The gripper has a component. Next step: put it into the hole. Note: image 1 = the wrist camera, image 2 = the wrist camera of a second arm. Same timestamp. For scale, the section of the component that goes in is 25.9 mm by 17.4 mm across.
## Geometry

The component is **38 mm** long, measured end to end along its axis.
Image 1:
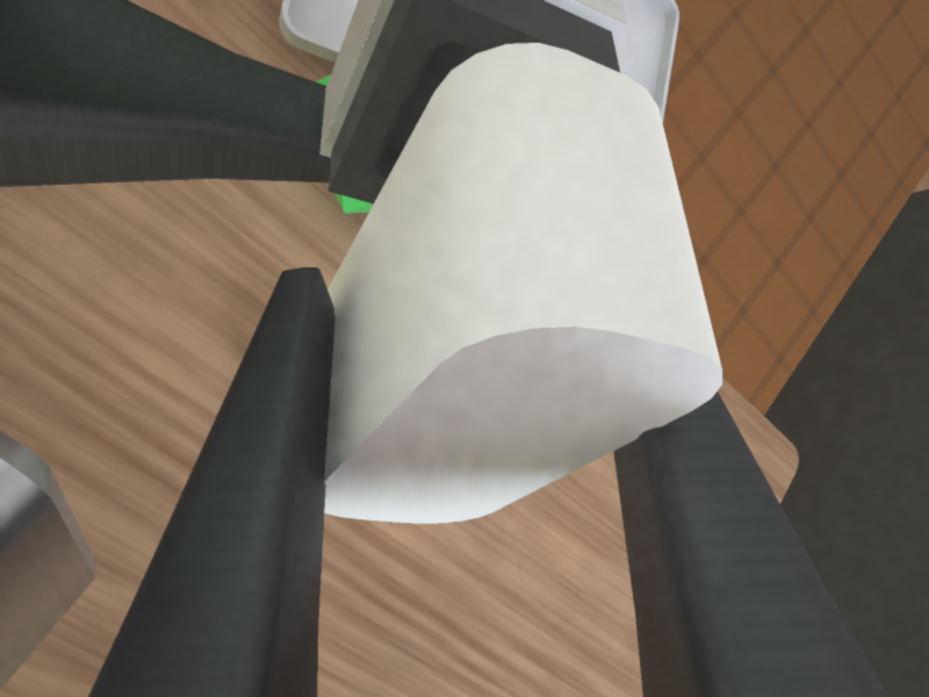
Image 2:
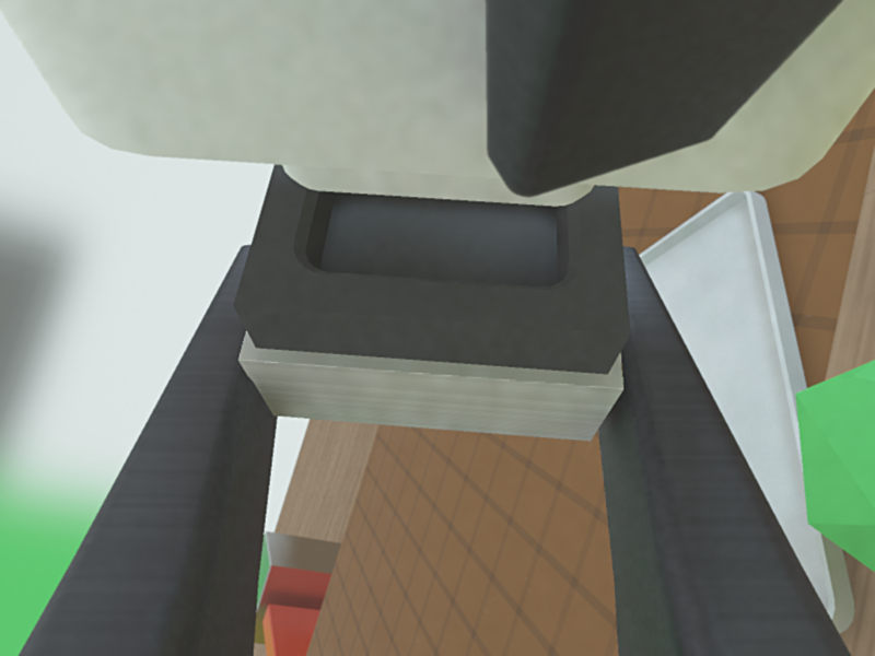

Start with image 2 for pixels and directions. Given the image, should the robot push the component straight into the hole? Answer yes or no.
Yes. It's lined up and straight, so slide it straight in.
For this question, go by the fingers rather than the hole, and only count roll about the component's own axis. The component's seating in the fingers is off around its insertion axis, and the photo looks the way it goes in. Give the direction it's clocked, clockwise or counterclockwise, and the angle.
clockwise, 27°
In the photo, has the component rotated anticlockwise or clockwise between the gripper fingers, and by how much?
It has rotated 27° clockwise between the fingers.
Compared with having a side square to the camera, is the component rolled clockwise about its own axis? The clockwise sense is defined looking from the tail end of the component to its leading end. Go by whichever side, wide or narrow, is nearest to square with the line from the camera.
Yes
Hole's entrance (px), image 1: [460, 138]
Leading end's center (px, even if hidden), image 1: [462, 192]
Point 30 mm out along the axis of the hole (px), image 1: [468, 320]
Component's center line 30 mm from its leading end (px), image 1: [471, 395]
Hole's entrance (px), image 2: [441, 202]
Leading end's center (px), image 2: [443, 127]
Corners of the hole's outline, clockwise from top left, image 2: [329, 133], [567, 148], [572, 283], [298, 264]
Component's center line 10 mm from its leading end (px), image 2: [445, 24]
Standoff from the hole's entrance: 9.9 mm
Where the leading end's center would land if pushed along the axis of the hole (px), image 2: [442, 202]
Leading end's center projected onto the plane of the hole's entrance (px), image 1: [460, 138]
